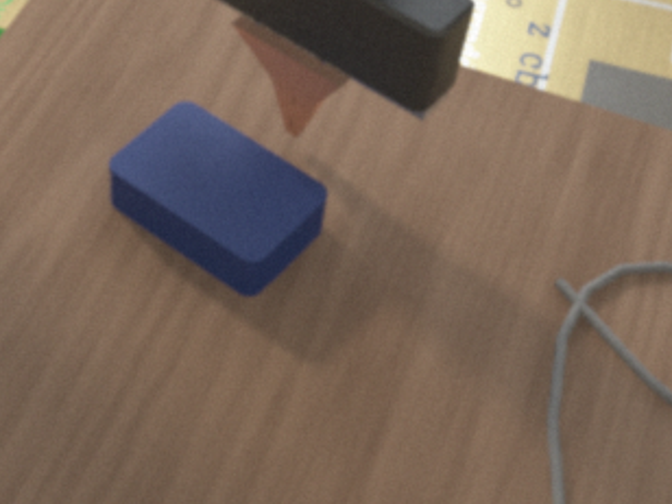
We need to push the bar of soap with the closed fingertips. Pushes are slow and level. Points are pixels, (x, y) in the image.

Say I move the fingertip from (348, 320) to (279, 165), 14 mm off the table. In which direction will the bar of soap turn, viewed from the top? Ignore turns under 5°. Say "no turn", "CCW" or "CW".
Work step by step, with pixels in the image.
In the image, it goes mostly up.
The center of mass is at (216, 196).
The push's line passes right of the center of mass.
Pushing up, right of the center of mass, turns it counterclockwise.
Answer: CCW
